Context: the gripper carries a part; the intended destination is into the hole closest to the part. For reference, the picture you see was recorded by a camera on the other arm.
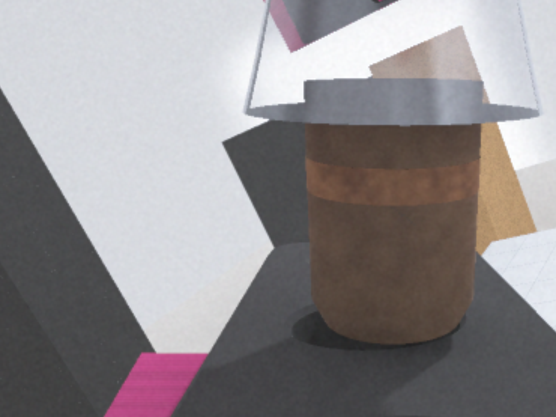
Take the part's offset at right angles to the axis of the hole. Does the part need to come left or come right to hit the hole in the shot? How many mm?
Left, 2.1 mm
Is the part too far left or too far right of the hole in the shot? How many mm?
Right, 2.1 mm
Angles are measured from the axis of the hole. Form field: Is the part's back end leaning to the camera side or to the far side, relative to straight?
The back end leans 5° to the camera side.
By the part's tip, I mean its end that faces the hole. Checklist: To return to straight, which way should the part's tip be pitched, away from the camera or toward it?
The tip should be pitched 5° toward the camera.
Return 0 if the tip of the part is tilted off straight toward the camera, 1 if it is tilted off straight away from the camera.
1
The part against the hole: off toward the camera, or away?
toward the camera
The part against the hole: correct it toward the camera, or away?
away
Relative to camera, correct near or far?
Far
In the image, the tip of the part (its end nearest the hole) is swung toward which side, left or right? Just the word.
left
